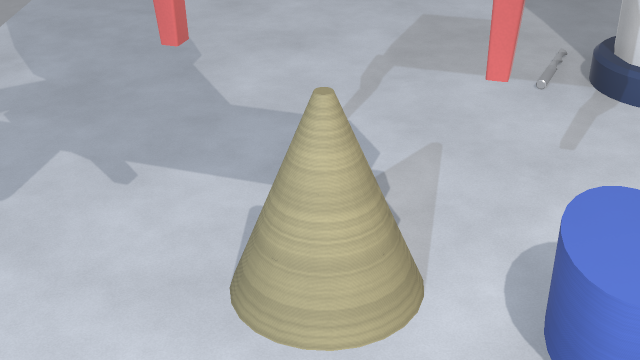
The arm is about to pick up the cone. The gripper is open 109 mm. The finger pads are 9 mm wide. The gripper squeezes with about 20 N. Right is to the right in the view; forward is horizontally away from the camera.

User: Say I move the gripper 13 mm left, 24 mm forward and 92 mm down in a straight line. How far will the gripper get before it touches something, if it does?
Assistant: About 70 mm
